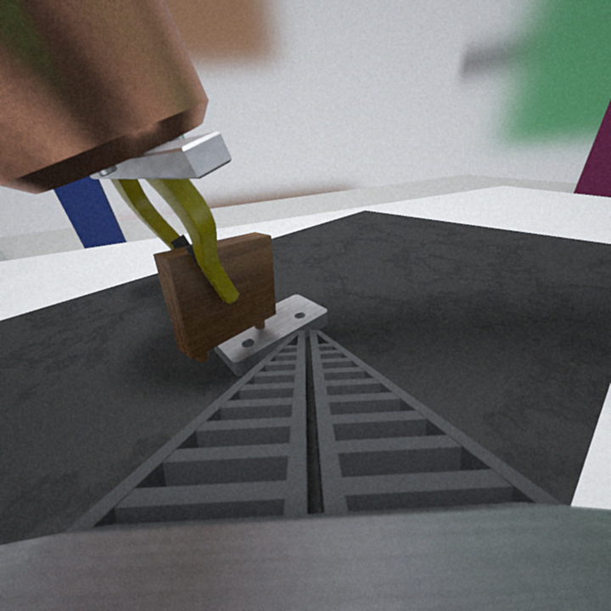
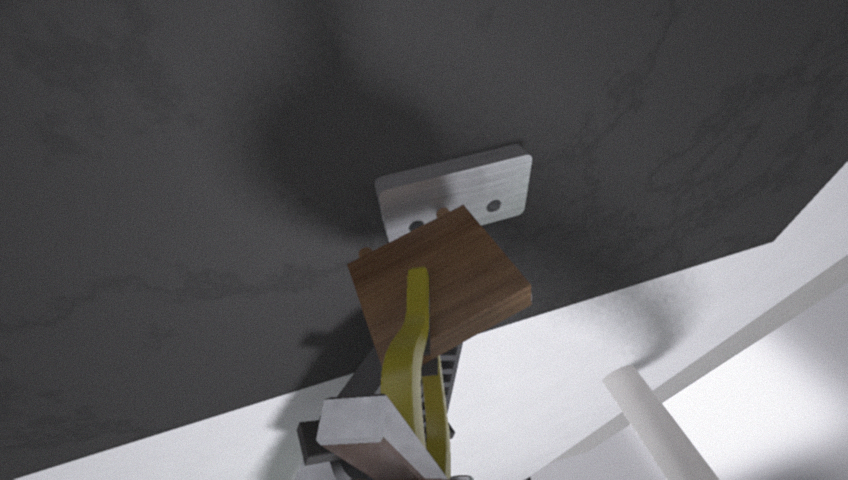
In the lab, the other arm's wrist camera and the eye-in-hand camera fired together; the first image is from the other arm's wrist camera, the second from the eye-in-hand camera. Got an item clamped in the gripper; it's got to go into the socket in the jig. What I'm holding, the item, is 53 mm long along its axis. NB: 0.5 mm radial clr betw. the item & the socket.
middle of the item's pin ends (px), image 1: (234, 341)
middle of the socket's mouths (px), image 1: (275, 328)
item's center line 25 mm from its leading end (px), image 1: (227, 299)
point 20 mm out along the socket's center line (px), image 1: (270, 298)
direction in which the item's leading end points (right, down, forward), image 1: [0.00, 0.90, 0.44]
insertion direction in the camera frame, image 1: [0.08, 0.86, 0.50]
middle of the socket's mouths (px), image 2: (456, 216)
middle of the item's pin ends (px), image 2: (403, 231)
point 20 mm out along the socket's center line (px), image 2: (473, 246)
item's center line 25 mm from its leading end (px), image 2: (427, 272)
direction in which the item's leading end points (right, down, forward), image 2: [-0.39, -0.63, 0.68]
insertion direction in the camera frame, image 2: [-0.29, -0.66, 0.70]
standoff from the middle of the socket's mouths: 3.3 mm
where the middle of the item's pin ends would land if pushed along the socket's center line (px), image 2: (402, 227)
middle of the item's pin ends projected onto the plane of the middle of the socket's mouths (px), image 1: (235, 346)
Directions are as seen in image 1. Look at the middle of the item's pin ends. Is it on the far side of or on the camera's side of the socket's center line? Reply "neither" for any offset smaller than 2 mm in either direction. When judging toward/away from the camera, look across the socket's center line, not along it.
camera's side
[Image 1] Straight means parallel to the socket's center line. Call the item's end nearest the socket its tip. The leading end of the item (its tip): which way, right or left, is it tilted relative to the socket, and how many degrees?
Left, 6°
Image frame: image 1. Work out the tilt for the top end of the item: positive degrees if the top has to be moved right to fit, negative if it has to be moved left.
-6°
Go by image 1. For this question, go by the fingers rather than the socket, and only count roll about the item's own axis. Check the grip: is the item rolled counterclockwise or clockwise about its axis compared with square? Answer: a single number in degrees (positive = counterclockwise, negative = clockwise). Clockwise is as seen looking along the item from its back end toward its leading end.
+5
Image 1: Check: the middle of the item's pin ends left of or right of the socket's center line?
left
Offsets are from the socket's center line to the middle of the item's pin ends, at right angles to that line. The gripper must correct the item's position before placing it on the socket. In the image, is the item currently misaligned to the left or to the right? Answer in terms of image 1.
To the left
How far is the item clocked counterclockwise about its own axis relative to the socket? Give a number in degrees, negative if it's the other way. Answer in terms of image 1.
+11
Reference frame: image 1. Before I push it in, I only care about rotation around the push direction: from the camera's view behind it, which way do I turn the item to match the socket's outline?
Clockwise
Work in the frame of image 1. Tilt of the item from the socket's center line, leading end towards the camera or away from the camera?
towards
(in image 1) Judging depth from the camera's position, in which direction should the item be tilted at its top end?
Toward the camera's position
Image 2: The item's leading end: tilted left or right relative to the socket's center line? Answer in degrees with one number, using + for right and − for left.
-6
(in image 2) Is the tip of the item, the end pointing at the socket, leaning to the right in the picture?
No
